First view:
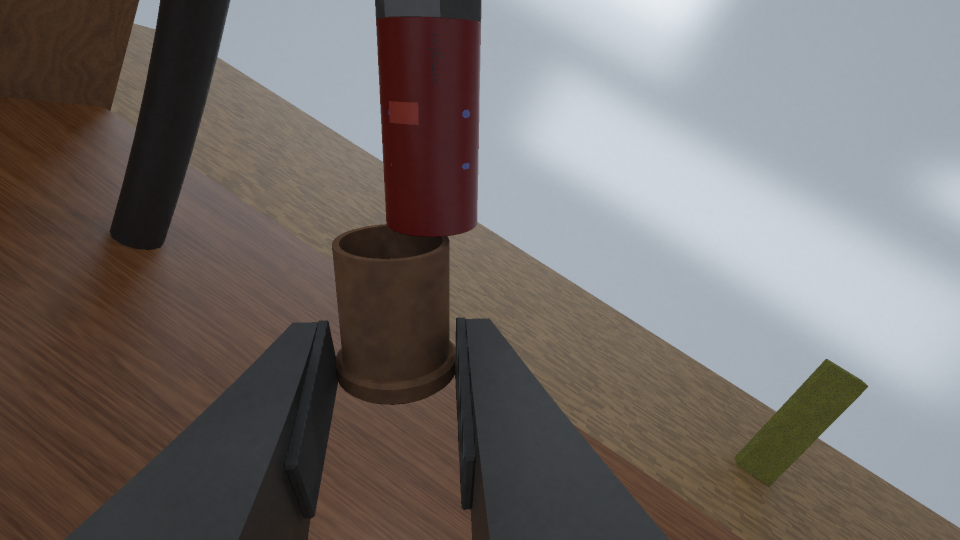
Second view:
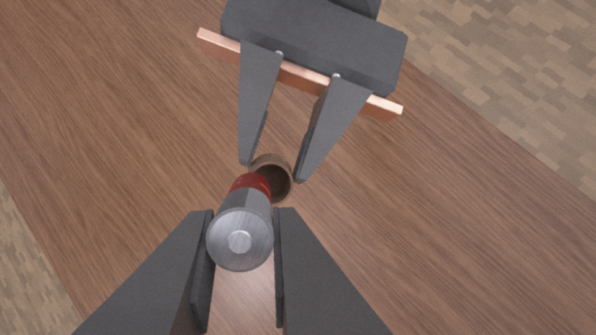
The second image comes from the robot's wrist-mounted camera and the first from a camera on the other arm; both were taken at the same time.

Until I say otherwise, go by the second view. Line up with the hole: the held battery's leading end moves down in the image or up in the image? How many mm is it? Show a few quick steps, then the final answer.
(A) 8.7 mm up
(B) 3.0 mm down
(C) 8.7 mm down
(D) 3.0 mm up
Tip at (251, 191), hole at (270, 184)
Gap along the axis ≈ 1.4 mm
Pushed straight in, it lands at (251, 190)
Its miss has a component of 6.1 px down in the image
Scale that way ≈ 2.05 px/mm
Offset = 6.1 / 2.05 = 3.0 mm
Answer: D
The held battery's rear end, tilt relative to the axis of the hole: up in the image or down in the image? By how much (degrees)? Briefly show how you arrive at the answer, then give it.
Tip at (251, 191)
50 mm back along its center line: (243, 223)
If it were straight, that would be at (244, 223)
The difference has a component of 0.5 px down in the image
At about 3.07 px/mm, that's 0.5 / 3.07 = 0.2 mm
Its rear end leans asin(0.2 / 50) = 0° that way
Answer: 0°
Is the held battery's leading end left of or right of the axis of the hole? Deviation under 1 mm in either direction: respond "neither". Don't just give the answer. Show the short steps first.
Tip at (251, 191), hole at (270, 184)
Gap along the axis ≈ 1.4 mm
Pushed straight in, it lands at (251, 190)
Its miss has a component of 19.5 px left
Scale that way ≈ 2.1 px/mm
Offset = 19.5 / 2.1 = 9.3 mm
Answer: Left
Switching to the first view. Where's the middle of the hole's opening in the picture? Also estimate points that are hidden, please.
(391, 240)
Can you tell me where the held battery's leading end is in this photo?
(432, 224)
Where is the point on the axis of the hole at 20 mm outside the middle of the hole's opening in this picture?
(386, 133)
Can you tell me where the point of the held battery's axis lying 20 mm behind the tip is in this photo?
(430, 121)
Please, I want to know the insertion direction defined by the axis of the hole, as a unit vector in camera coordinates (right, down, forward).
[-0.02, 0.93, 0.38]
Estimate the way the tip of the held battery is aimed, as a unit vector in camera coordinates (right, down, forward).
[-0.02, 0.93, 0.37]
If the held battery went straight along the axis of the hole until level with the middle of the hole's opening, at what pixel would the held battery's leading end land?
(432, 231)
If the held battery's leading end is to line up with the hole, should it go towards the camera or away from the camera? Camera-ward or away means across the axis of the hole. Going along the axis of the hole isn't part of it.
Towards
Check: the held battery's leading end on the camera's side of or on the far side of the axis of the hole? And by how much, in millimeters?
5.6 mm to the far side
